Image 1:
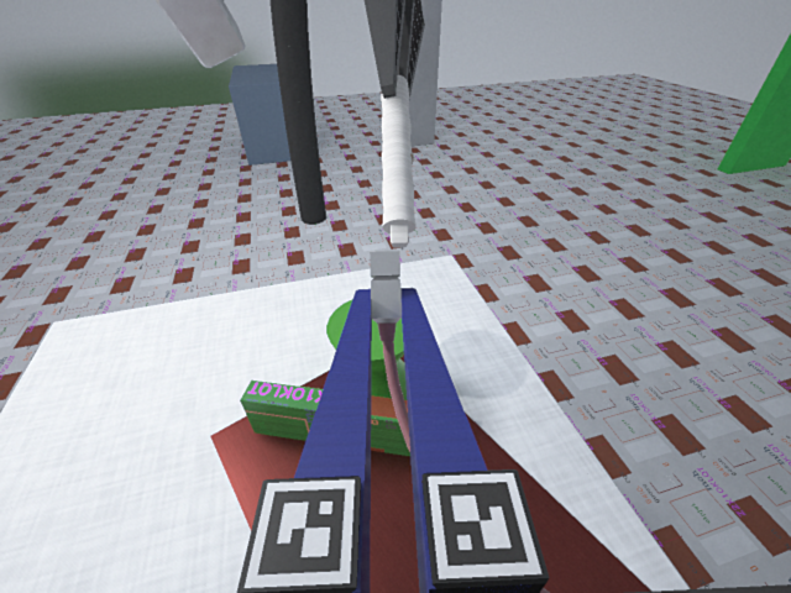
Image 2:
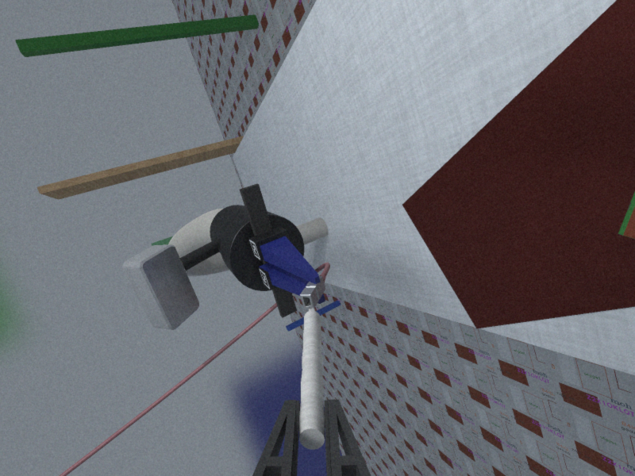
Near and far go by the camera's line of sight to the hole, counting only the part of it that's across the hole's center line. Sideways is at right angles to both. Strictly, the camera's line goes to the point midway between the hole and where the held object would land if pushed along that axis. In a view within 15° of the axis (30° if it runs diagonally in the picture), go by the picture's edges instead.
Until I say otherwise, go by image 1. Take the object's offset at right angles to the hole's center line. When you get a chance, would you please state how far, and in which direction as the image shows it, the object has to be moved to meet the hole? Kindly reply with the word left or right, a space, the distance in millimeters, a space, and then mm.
left 5.3 mm

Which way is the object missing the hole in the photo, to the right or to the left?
It's missing it to the right.

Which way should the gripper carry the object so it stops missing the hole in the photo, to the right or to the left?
It should carry it to the left.

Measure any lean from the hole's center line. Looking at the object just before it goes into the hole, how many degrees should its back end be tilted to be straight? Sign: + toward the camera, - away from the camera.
+21°

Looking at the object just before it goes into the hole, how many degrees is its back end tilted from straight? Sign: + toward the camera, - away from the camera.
-21°

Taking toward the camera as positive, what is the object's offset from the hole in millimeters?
-3.5 mm

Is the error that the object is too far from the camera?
Yes

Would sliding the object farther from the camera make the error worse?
Yes
